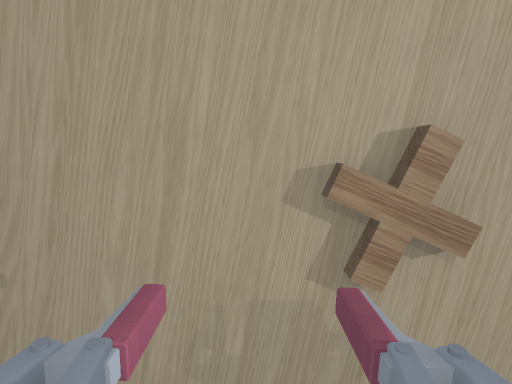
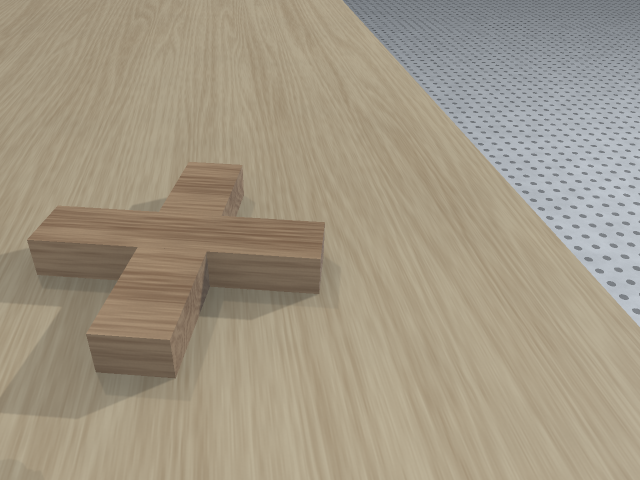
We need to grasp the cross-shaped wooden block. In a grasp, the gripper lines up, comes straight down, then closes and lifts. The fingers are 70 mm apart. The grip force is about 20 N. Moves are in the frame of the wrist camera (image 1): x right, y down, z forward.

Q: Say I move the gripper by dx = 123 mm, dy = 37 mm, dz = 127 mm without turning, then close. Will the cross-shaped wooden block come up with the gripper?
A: No.
